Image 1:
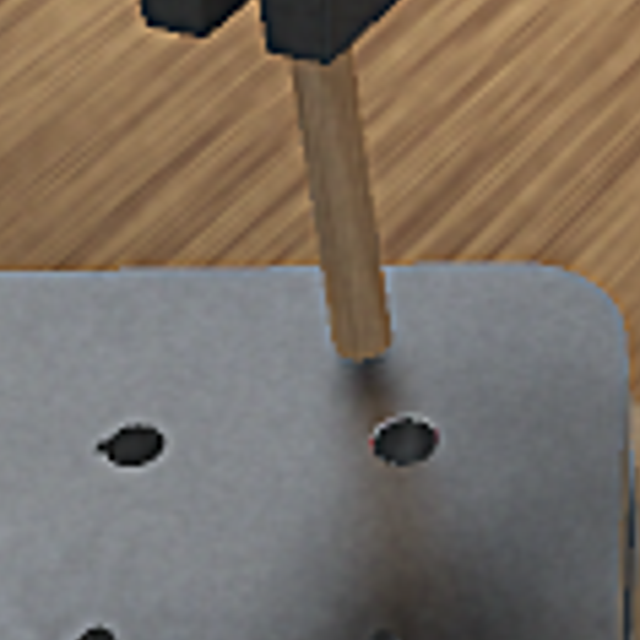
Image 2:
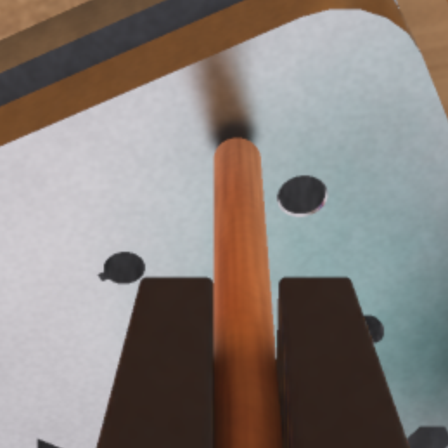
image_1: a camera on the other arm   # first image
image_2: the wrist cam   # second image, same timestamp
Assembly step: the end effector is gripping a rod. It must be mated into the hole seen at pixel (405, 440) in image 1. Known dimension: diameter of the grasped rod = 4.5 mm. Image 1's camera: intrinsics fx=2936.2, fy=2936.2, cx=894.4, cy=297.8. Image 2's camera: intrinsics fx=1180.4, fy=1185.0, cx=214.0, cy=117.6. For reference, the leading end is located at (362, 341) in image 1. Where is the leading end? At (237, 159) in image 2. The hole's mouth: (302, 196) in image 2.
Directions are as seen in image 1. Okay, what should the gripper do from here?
Tilt the rod's back end 9° toward the viewer, pivoting on its leading end. Move the rod 2 mm to the right and 9 mm toward the viewer. Then guide it straight in.
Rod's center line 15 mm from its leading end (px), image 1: (338, 174)
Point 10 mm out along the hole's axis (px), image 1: (390, 344)
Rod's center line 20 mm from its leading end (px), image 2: (241, 275)
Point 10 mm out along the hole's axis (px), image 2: (317, 261)
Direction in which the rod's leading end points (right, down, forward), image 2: [0.00, -0.43, 0.90]
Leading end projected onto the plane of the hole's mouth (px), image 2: (235, 147)
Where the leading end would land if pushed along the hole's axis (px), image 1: (365, 359)
